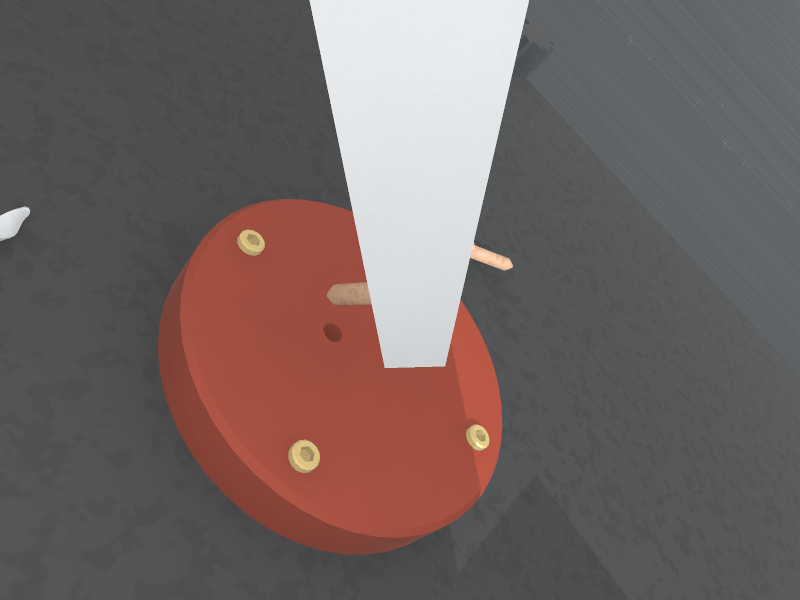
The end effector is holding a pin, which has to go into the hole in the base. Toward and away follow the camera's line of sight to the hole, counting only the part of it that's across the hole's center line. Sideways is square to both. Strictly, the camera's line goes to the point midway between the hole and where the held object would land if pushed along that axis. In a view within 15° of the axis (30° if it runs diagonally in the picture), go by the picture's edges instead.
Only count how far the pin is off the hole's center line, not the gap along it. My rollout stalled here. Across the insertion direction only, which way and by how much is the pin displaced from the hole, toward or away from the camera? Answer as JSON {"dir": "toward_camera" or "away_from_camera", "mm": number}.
{"dir": "toward_camera", "mm": 1}
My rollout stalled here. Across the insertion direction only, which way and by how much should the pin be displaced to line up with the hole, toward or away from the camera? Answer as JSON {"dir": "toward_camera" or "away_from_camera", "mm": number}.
{"dir": "away_from_camera", "mm": 1}
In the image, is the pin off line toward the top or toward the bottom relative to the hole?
Toward the top
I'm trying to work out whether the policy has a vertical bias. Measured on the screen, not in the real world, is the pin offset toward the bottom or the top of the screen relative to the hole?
Top
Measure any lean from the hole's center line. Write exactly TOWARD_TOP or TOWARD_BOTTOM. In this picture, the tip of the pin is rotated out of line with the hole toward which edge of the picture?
TOWARD_TOP
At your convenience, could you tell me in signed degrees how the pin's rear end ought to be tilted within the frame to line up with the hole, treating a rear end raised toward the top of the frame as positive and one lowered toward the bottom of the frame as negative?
+26°
